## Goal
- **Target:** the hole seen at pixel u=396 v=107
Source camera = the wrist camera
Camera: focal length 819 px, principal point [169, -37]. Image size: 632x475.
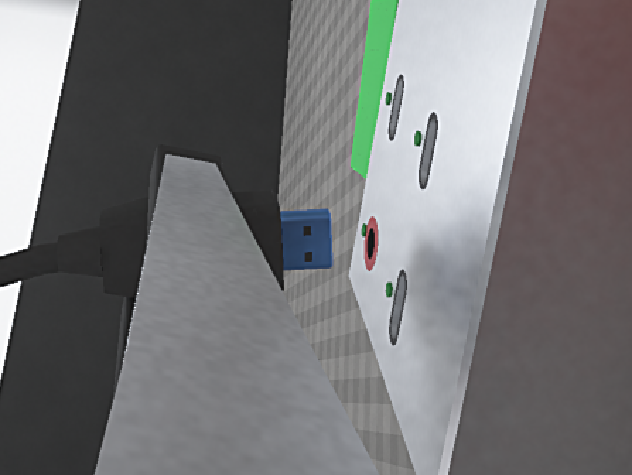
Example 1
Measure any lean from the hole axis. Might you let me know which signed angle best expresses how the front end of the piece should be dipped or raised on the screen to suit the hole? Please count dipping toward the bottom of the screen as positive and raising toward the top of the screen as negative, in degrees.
+11°
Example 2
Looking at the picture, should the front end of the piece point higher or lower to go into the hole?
lower
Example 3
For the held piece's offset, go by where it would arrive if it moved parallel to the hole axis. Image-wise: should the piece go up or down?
Up
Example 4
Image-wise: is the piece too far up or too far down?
Too far down
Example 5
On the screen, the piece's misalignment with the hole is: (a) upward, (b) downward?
(b) downward
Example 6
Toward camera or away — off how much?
5 mm toward the camera.
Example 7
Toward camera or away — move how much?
5 mm away from the camera.
